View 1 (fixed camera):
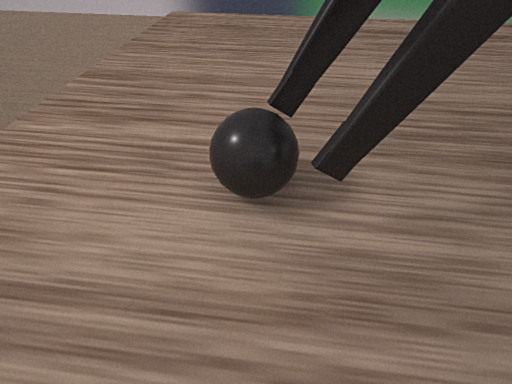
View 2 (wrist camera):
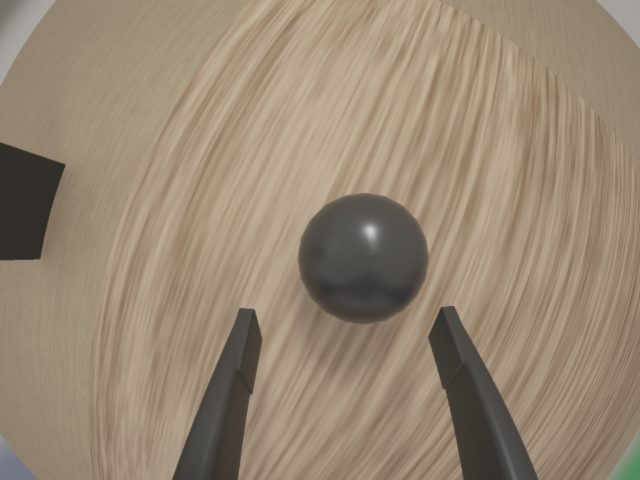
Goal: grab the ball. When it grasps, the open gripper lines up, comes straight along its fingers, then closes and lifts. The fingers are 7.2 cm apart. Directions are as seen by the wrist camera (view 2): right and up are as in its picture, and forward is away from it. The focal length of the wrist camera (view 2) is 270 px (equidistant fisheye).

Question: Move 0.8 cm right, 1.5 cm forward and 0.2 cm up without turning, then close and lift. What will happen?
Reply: It slips out as the fingers close.
